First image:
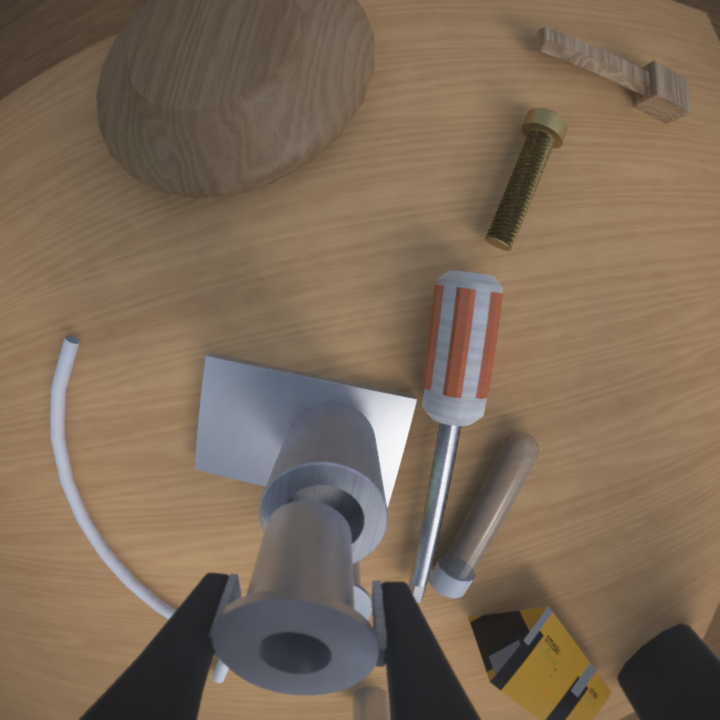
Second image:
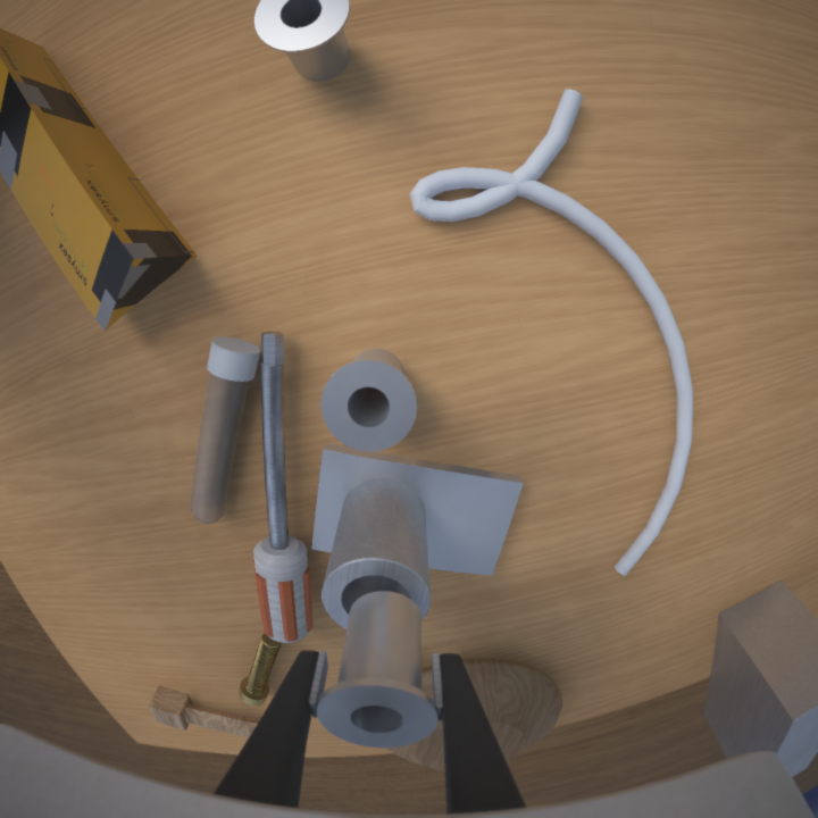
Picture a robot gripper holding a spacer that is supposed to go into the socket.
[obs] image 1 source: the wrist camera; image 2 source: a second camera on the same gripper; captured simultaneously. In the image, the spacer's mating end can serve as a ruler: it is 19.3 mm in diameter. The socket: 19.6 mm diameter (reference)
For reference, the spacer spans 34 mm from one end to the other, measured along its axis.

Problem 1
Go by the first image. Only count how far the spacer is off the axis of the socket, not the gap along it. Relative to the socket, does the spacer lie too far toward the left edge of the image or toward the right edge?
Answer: It lies too far toward the left edge.

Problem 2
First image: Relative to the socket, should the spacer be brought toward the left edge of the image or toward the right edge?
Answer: It should be brought toward the right edge.
